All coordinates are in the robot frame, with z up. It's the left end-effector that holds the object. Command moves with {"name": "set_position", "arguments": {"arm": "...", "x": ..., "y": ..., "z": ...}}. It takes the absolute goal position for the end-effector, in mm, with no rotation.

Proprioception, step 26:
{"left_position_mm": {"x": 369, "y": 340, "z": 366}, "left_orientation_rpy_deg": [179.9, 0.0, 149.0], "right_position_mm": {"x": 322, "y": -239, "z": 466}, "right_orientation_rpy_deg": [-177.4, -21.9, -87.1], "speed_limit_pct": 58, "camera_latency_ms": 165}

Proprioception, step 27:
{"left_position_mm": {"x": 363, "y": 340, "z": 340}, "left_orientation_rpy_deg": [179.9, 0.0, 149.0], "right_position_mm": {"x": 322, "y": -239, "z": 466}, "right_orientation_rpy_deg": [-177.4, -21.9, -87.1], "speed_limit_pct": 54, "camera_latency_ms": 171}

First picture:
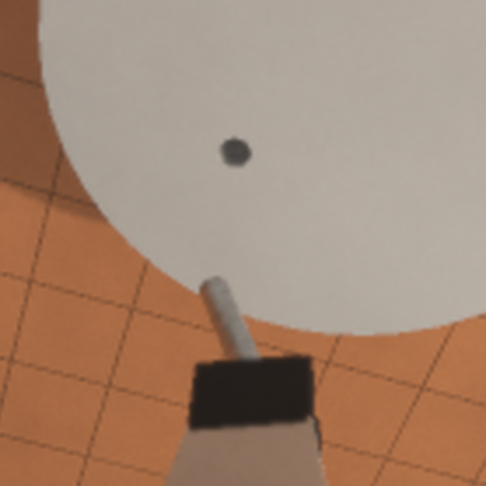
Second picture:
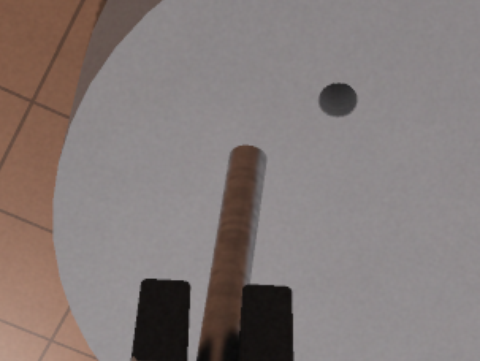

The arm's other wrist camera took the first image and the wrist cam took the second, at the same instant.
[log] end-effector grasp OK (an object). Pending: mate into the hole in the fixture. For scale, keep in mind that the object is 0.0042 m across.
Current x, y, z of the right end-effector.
{"x": 322, "y": -239, "z": 466}
